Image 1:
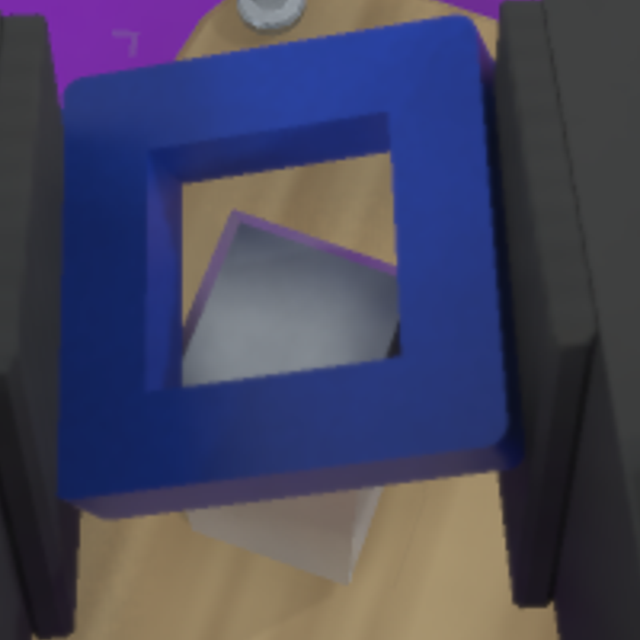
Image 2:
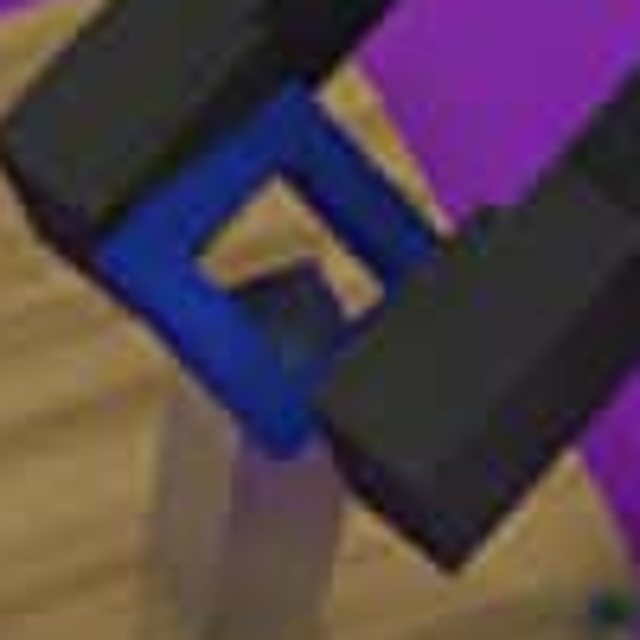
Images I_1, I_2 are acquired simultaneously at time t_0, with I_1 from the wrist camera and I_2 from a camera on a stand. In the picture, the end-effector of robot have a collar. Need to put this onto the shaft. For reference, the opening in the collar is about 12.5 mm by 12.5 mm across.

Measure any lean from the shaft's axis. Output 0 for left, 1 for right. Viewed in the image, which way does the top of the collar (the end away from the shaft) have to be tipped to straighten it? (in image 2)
0
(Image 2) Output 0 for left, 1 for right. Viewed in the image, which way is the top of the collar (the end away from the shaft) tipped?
1
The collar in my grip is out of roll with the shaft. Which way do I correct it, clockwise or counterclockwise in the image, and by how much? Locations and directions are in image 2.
Clockwise, by 23°.
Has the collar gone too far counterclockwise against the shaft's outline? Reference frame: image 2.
Yes
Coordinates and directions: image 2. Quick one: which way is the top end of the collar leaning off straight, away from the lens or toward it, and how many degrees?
Toward the lens, 12°
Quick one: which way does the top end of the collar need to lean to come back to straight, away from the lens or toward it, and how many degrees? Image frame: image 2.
Away from the lens, 12°
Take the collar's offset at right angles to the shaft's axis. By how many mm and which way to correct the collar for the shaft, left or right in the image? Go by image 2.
0.9 mm right
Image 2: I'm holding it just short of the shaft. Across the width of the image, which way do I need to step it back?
To the right.
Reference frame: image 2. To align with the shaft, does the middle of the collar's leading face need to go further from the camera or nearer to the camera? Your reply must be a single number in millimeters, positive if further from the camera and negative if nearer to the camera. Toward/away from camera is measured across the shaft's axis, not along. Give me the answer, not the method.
0.5
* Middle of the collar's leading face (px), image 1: (299, 280)
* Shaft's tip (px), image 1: (293, 336)
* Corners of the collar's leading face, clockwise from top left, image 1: (99, 117), (495, 52), (530, 469), (90, 524)
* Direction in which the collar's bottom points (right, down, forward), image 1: [0.22, 0.42, 0.88]
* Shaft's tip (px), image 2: (281, 328)
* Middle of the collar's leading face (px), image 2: (278, 284)
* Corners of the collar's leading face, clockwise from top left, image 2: (87, 265), (278, 98), (467, 302), (278, 472)
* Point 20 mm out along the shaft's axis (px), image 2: (309, 183)
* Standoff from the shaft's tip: 6.8 mm
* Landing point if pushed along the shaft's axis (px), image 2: (269, 332)
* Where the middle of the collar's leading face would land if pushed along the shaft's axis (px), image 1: (300, 318)
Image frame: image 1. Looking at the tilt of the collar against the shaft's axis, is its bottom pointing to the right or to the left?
Right
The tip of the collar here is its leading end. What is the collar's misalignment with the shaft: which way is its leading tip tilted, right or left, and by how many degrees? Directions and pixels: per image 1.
Right, 17 degrees
